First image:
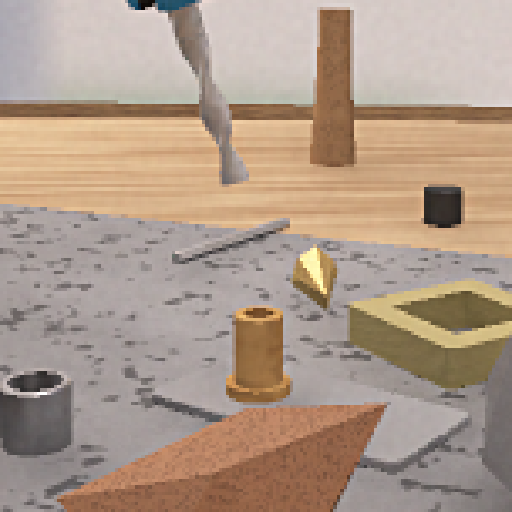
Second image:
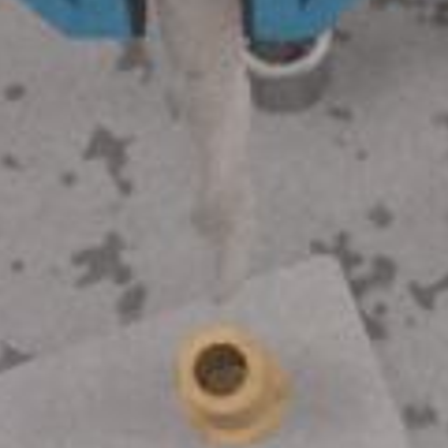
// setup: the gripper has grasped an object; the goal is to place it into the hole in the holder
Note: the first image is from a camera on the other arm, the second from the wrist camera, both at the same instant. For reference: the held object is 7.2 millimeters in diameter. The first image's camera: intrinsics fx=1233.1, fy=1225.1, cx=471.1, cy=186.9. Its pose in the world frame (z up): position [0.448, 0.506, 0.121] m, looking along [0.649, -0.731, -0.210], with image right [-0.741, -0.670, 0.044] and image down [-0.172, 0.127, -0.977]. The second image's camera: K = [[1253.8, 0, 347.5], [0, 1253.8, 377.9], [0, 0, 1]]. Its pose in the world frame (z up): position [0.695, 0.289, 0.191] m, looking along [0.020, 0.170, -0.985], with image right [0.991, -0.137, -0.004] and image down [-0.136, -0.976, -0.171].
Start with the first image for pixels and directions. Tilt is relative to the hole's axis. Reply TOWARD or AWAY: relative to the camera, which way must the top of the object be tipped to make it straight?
AWAY
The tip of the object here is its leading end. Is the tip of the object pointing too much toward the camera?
No
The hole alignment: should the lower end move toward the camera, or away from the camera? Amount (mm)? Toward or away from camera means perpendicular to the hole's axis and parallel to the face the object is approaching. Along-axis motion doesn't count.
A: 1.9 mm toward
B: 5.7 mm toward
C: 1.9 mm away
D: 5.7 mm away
A
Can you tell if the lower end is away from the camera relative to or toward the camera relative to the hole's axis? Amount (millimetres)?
1.9 mm away
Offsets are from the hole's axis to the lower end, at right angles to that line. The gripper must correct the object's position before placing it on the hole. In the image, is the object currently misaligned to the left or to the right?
To the left
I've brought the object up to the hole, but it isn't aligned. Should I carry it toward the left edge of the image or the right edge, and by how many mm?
The right edge, 5.7 mm
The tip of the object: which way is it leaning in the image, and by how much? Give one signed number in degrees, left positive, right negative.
-16°
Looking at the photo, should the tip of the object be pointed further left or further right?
It should be pointed further left.
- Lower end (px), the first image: (235, 181)
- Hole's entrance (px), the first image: (258, 312)
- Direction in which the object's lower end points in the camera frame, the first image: [0.21, 0.91, 0.37]
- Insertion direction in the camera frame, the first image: [-0.04, 0.98, 0.21]
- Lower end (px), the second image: (230, 280)
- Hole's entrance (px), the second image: (220, 369)
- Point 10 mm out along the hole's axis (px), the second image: (212, 355)
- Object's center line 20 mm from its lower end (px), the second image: (218, 170)
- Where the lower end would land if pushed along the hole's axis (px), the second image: (253, 340)
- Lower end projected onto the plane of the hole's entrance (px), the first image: (235, 310)
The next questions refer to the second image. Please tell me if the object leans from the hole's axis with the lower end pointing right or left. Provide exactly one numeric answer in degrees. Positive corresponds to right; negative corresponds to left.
-2
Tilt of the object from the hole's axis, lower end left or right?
Left
